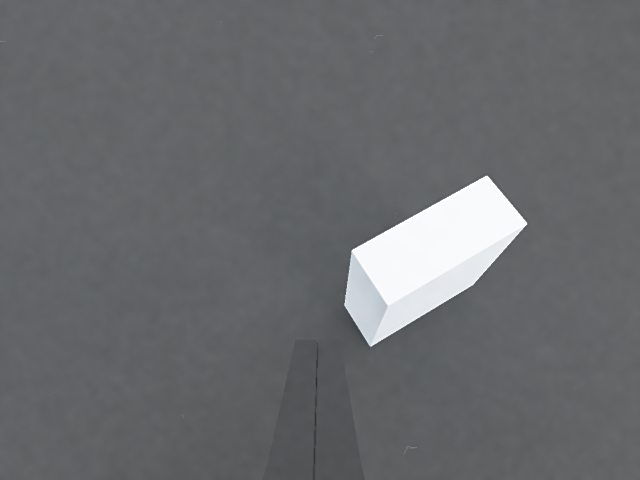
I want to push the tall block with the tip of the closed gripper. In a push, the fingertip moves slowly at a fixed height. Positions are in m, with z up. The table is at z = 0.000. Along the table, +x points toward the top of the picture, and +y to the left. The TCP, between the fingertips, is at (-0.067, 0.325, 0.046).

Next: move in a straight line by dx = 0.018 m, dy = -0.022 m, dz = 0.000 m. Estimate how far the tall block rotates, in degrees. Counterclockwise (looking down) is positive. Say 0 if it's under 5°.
0
